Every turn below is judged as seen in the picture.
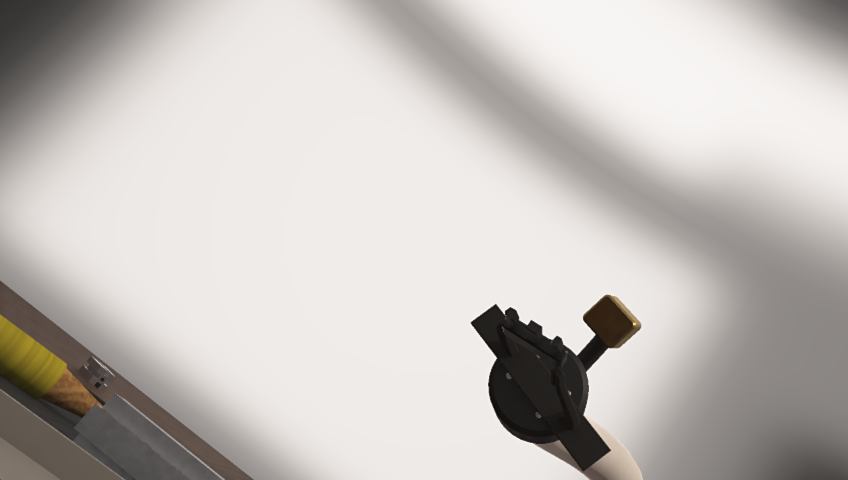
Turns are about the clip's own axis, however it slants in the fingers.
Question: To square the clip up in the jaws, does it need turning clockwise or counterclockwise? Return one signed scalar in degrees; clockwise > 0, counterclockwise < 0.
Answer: 19.8
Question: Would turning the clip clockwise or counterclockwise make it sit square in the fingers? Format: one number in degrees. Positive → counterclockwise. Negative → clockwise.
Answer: -19.8
